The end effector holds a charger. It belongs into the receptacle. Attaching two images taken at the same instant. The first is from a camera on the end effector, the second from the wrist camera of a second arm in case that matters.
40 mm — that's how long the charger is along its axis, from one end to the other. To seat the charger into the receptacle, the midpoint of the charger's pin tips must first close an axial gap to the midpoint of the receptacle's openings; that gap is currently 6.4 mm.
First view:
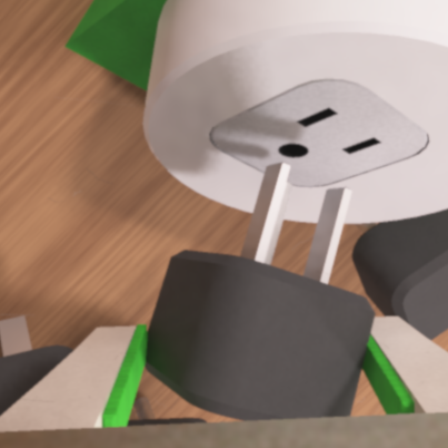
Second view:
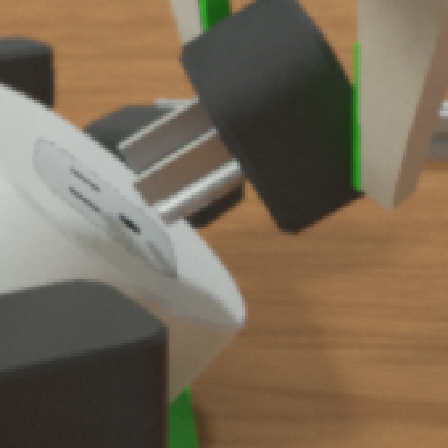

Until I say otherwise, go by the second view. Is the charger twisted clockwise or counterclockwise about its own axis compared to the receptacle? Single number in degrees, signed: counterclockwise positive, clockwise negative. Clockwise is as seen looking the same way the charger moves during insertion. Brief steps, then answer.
Across its tip, its midline runs from [124, 164] to [166, 225]
Matched to the receptacle, that would run from [123, 159] to [168, 230]
So it's rolled about 17° counterclockwise
So: 17
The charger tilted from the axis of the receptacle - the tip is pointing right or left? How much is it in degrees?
18 deg left
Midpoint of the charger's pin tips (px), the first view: [295, 178]
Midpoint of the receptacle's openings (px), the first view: [317, 141]
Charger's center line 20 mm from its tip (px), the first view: [265, 285]
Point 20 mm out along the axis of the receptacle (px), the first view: [315, 244]
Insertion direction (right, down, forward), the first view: [0.06, -0.89, 0.45]
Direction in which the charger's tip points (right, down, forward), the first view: [0.28, -0.94, 0.20]
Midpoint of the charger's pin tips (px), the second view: [146, 195]
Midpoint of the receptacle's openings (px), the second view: [105, 205]
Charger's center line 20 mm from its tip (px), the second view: [241, 138]
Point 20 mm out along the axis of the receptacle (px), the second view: [175, 123]
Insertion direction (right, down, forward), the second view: [-0.60, 0.71, 0.37]
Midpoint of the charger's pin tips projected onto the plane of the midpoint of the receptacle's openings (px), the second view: [124, 220]
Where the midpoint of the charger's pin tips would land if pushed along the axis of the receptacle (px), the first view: [296, 147]
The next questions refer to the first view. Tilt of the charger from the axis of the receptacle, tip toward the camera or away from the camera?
Toward
